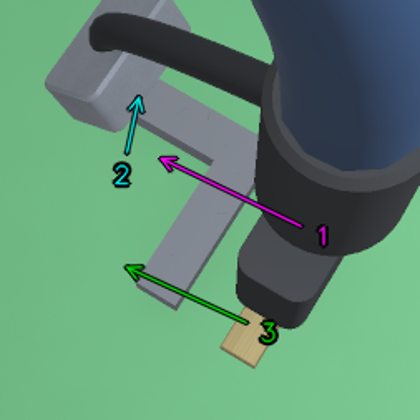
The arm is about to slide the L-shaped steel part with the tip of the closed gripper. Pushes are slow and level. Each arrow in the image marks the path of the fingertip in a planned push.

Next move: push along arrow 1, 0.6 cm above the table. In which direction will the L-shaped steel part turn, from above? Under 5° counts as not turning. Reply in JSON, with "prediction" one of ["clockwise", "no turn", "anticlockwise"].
{"prediction": "no turn"}
